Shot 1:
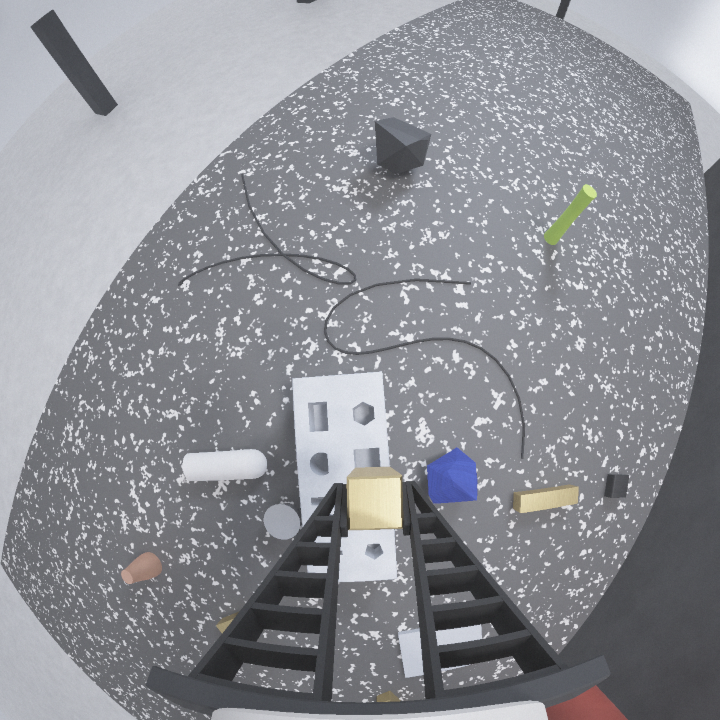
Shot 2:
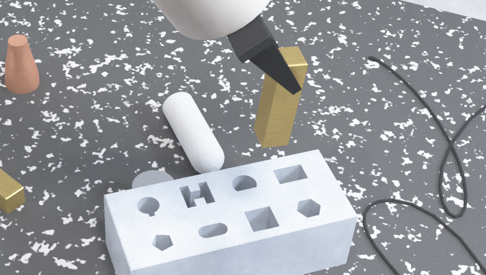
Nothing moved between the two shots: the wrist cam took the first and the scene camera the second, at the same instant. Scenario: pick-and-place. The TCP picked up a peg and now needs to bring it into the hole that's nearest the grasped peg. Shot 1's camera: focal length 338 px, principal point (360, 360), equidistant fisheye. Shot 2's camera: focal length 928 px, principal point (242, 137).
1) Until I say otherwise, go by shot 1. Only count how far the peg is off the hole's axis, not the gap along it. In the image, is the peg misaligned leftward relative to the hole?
No
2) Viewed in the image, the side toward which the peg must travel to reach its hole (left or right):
Left
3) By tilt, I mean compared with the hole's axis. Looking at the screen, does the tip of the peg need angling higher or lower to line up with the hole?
Higher
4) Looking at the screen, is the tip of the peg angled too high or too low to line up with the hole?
Too low
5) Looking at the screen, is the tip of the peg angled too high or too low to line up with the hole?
Too low
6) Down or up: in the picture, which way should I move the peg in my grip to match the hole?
up
